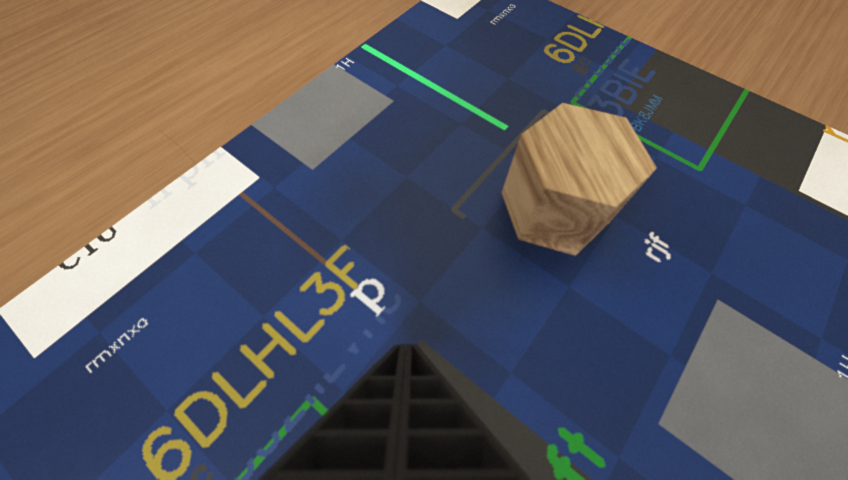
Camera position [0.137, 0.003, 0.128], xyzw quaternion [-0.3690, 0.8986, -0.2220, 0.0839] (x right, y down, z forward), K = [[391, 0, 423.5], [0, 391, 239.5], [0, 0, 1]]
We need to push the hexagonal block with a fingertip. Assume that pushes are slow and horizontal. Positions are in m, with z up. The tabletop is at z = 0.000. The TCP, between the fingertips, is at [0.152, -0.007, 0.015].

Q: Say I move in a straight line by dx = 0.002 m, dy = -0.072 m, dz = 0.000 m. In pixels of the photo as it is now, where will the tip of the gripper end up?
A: [552, 210]

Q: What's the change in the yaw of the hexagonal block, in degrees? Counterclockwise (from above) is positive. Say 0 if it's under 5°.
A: 0

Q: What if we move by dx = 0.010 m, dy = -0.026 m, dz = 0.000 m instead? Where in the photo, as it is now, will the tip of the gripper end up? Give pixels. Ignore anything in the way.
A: [444, 282]

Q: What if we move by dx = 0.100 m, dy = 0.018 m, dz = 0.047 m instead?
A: [47, 83]
